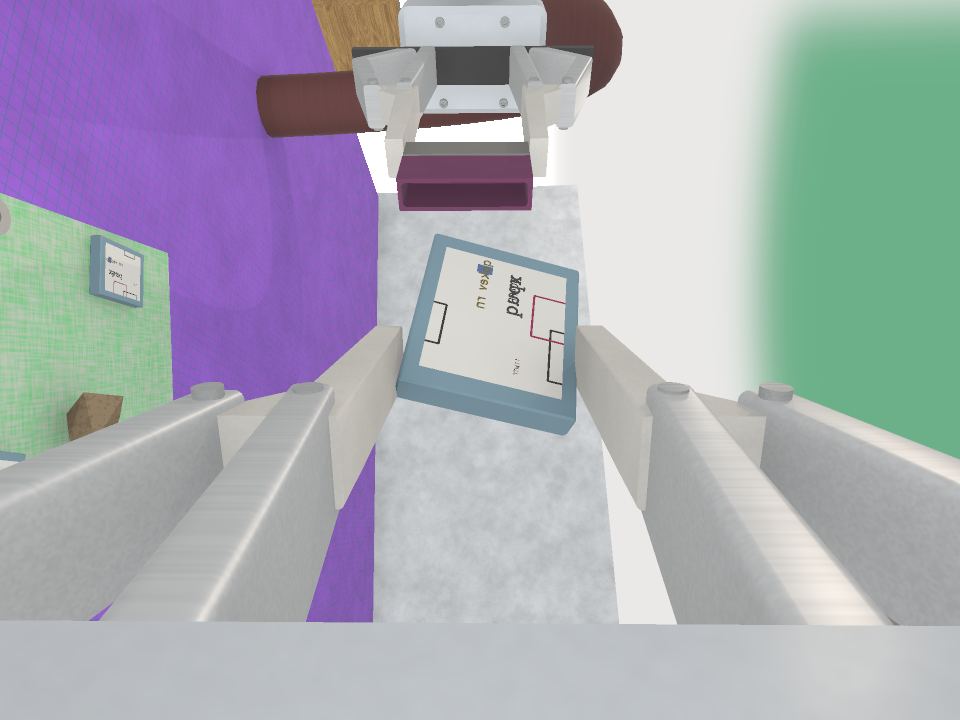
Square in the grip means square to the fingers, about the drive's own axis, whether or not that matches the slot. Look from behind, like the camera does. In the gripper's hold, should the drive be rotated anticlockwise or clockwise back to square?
It should be rotated anticlockwise by 14 degrees.
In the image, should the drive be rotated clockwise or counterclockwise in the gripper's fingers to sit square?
counterclockwise
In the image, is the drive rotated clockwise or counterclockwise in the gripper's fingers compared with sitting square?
clockwise
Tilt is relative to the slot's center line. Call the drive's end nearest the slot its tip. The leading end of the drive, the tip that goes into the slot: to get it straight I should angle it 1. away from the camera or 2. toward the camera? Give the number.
1
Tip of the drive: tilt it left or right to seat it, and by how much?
Left by 6°
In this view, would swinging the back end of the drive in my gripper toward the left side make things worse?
Yes
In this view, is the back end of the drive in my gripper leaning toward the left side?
Yes
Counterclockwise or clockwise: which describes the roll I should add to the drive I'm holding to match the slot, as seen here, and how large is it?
Counterclockwise, 15°.
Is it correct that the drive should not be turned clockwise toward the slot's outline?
Yes
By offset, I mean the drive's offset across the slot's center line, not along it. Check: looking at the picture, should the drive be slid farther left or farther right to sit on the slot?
Farther left
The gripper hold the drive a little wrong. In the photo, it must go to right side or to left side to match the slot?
Left side
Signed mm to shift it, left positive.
13 mm
